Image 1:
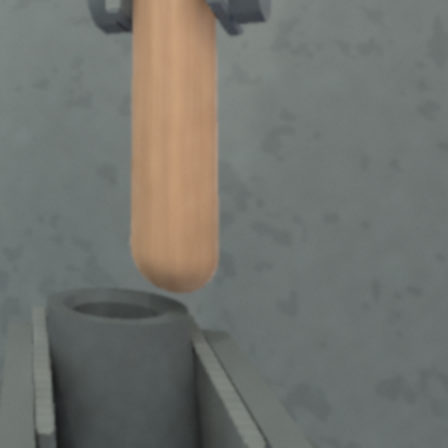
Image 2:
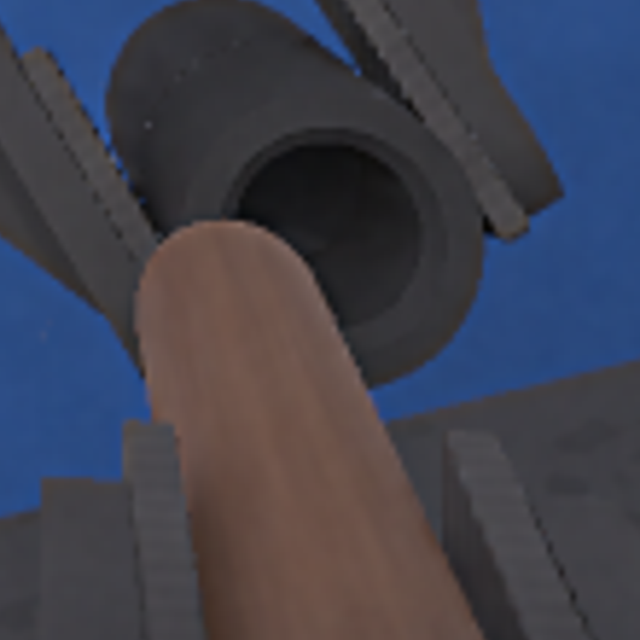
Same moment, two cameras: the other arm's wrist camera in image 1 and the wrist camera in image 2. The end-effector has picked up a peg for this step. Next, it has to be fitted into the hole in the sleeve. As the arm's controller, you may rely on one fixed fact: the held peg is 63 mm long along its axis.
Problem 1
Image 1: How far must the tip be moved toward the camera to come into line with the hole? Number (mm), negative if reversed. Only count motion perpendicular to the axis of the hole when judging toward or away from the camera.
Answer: -0.5

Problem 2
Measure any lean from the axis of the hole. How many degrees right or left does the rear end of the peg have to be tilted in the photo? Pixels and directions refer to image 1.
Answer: 5° left.

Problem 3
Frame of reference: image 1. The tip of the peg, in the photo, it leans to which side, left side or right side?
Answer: left
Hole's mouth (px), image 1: x=114, y=303
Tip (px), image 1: x=173, y=290
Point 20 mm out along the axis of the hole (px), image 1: x=104, y=160
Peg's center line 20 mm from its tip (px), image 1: x=173, y=143
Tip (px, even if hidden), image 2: x=220, y=287
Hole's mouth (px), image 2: x=332, y=241
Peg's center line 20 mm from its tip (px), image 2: x=259, y=411
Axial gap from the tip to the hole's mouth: 2.3 mm
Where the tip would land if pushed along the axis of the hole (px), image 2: x=213, y=275
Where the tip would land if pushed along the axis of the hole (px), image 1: x=174, y=309
